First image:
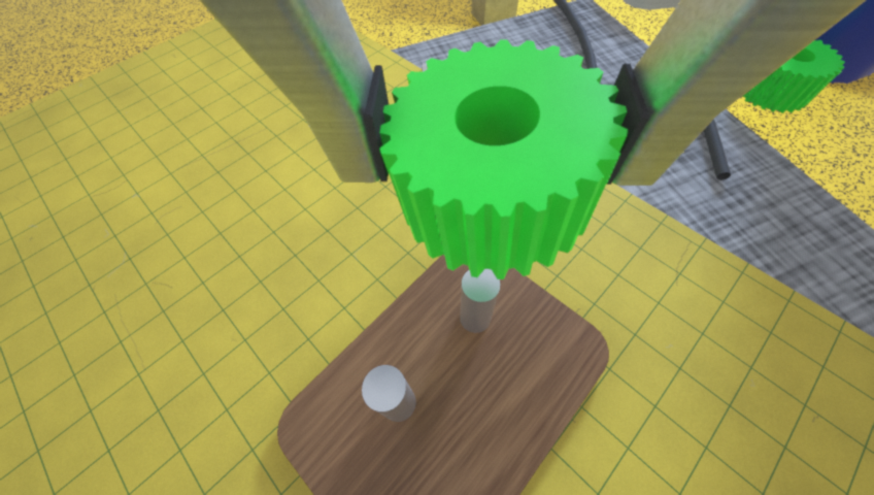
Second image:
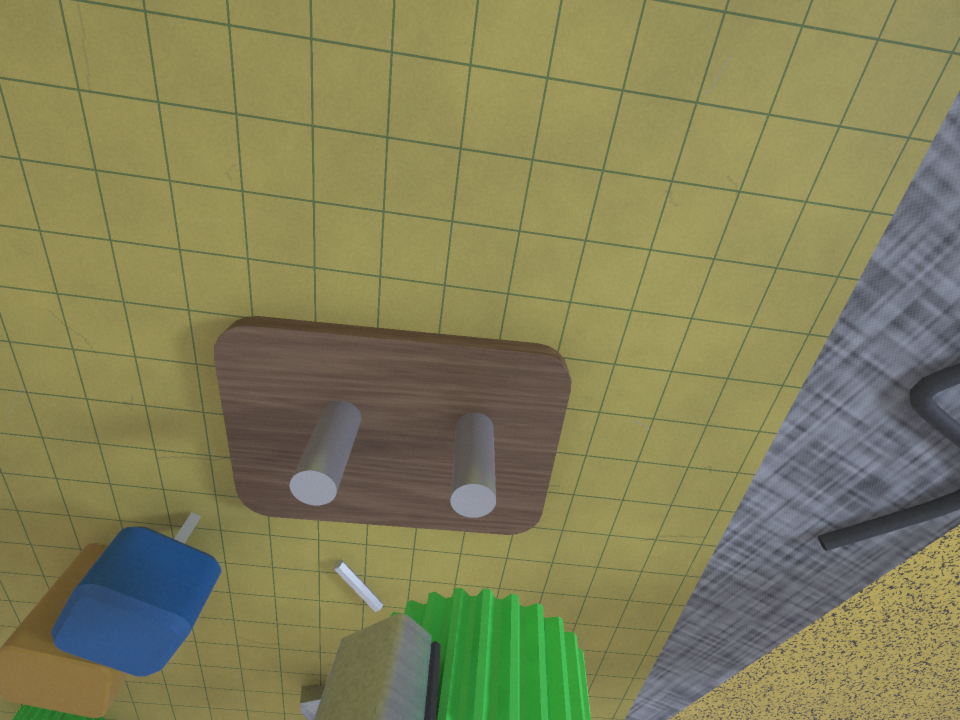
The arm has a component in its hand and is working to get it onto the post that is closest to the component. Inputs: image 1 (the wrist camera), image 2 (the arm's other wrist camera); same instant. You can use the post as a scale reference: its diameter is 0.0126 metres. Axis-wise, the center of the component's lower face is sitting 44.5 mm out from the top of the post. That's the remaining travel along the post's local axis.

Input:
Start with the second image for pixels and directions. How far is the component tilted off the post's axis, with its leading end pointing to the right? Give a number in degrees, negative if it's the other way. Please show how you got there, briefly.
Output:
Leading end at (478, 660)
10 mm back along its center line: (474, 713)
If it were straight, that would be at (478, 715)
The difference has a component of 3.9 px to the left
At about 5.5 px/mm, that's 3.9 / 5.5 = 0.7 mm
Its rear end leans asin(0.7 / 10) = 4° that way, so its leading end points to the right
=> 4

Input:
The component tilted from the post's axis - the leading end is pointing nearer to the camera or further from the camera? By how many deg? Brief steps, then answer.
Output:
Leading end at (478, 660)
10 mm back along its center line: (474, 713)
If it were straight, that would be at (478, 715)
The difference has a component of 1.5 px nearer to the camera
At about 2.94 px/mm, that's 1.5 / 2.94 = 0.5 mm
Its rear end leans asin(0.5 / 10) = 3° that way, so its leading end points further from the camera
=> further, 3°
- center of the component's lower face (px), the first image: (494, 194)
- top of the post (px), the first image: (480, 283)
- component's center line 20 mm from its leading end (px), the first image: (496, 126)
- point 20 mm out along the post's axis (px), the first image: (485, 254)
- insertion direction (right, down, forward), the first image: [0.04, 0.50, 0.86]
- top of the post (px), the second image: (473, 501)
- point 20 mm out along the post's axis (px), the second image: (472, 561)
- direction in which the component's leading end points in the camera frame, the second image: [0.07, -0.44, 0.89]
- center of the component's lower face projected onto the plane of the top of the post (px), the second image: (478, 498)
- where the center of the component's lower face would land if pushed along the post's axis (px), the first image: (481, 278)

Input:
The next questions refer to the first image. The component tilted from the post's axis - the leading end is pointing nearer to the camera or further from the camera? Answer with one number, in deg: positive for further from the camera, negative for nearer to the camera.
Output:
2

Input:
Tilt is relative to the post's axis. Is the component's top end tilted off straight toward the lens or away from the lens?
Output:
Toward the lens, 2 degrees.
